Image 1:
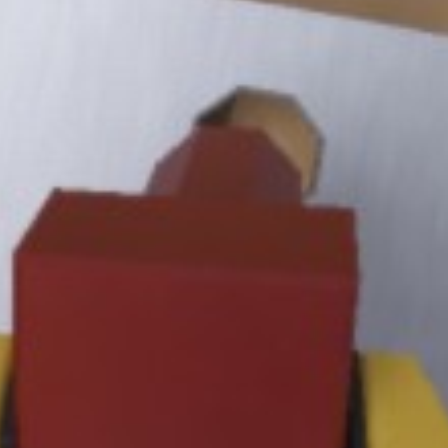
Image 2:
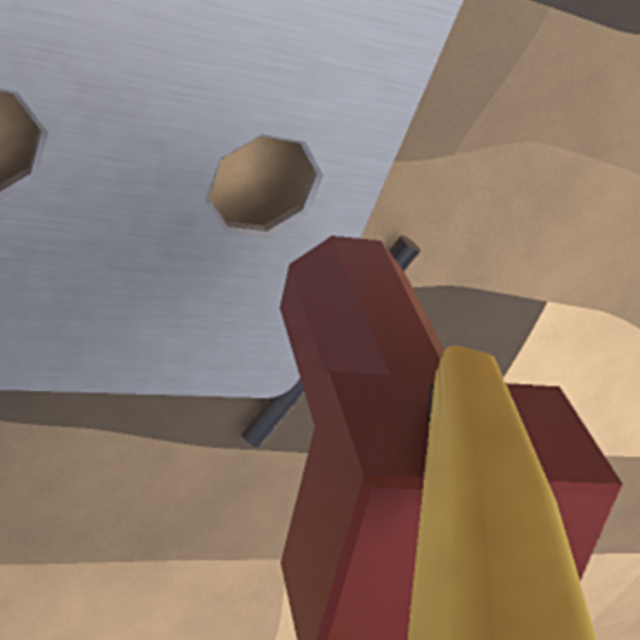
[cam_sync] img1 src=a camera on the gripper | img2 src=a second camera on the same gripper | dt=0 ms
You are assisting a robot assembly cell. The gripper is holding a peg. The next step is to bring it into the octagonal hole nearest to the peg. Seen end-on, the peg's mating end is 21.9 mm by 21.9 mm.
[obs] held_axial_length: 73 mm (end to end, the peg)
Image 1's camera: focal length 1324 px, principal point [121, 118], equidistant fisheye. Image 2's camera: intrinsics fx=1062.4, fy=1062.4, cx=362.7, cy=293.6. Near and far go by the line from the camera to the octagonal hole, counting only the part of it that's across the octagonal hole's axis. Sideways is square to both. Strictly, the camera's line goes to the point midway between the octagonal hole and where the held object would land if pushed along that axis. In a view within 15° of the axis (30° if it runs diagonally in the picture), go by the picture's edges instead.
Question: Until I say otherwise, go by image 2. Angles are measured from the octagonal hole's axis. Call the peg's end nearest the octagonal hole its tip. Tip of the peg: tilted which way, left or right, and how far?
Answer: 5.5° to the right

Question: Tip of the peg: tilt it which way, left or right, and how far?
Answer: 5.5° to the left

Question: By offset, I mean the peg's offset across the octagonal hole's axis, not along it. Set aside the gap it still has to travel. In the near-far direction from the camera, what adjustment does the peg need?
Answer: Move it farther from the camera.

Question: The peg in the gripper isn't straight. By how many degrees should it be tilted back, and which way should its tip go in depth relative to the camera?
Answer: 11.1°, tip toward the camera
